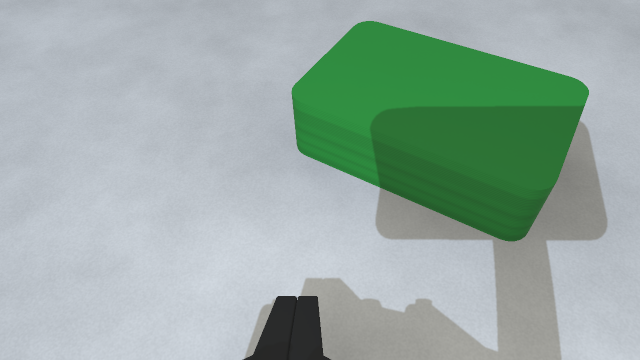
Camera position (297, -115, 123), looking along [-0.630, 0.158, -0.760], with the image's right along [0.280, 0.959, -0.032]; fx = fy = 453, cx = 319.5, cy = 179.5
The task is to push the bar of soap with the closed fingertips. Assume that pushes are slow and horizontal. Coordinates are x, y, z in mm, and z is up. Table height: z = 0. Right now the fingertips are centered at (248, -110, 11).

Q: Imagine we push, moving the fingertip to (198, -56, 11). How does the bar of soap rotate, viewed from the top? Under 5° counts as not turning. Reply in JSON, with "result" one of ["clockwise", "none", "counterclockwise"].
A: {"result": "none"}
